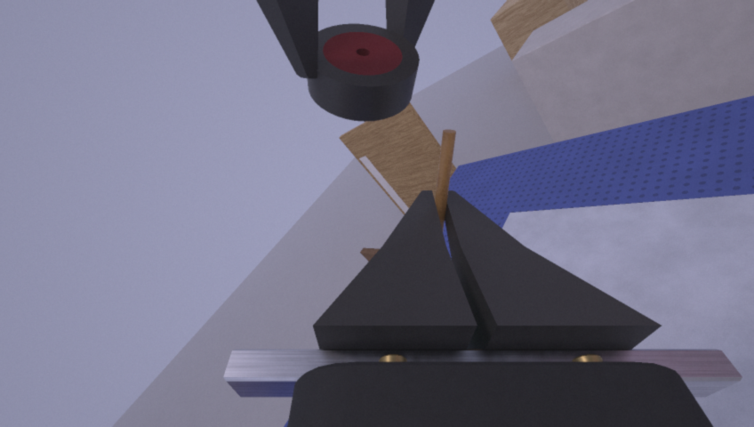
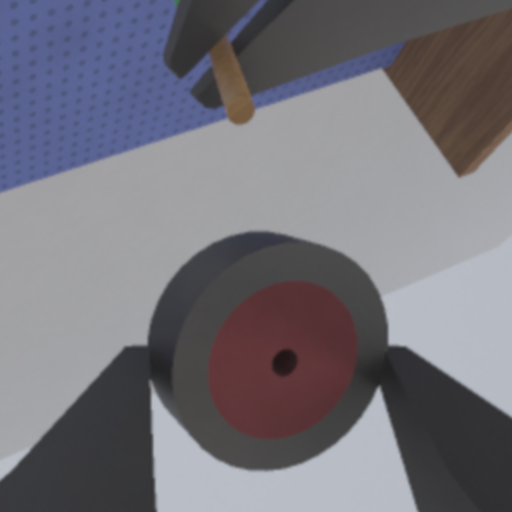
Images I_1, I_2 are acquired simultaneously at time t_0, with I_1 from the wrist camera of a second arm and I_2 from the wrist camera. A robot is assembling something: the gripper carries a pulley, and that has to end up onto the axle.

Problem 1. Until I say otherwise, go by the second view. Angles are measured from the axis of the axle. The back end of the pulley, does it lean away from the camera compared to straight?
No

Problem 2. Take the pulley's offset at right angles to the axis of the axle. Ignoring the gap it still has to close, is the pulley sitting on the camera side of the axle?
No

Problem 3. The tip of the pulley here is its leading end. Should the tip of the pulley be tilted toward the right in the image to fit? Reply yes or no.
yes

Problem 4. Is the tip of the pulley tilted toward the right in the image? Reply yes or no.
no

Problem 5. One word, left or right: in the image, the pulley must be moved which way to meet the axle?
right

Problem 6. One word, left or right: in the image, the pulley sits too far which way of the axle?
left
